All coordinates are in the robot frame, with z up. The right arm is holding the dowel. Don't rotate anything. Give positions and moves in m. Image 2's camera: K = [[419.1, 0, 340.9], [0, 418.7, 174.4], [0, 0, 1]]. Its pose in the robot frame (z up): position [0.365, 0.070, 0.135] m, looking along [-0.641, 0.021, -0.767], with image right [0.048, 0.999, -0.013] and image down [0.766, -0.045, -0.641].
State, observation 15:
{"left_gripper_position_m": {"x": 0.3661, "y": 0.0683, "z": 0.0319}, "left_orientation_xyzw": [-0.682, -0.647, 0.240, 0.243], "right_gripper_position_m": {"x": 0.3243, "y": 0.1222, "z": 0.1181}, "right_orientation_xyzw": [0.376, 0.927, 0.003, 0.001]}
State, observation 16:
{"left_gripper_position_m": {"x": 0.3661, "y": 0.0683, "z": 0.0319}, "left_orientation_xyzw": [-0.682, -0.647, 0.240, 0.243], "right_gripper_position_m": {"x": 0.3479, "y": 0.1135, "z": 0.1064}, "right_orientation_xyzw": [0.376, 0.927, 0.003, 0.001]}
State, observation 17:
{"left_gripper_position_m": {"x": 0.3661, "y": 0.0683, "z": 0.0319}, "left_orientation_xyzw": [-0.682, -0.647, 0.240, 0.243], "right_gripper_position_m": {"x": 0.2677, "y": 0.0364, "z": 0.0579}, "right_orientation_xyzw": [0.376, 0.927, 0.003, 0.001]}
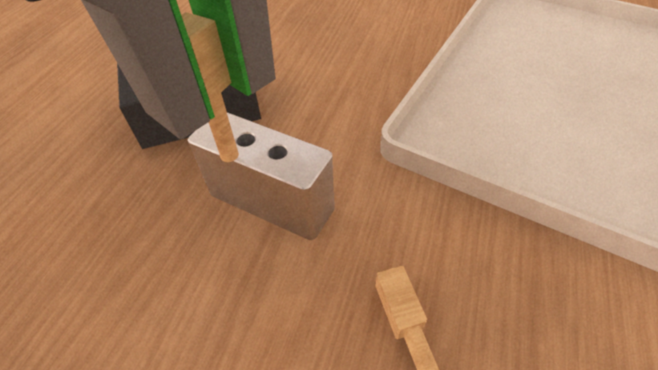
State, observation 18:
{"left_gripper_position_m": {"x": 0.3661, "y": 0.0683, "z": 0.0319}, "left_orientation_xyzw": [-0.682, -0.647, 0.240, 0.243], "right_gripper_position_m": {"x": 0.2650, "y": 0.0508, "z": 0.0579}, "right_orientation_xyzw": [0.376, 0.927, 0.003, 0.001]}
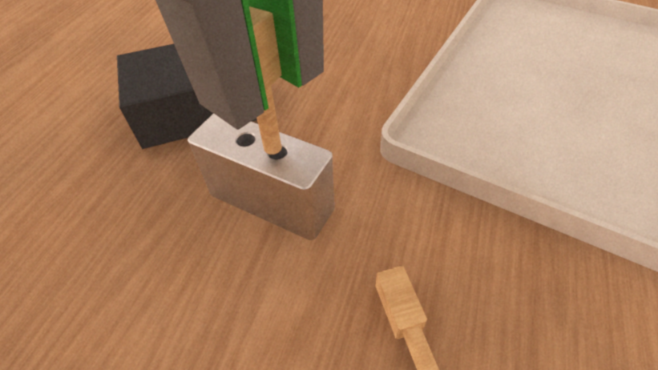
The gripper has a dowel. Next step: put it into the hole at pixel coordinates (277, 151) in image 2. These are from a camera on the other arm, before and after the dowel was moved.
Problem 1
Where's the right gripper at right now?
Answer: {"x": 0.2650, "y": 0.0508, "z": 0.0579}

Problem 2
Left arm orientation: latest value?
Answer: [-0.682, -0.647, 0.240, 0.243]

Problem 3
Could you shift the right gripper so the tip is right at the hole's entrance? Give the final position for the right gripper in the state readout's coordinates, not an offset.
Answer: {"x": 0.2641, "y": 0.0520, "z": 0.0551}
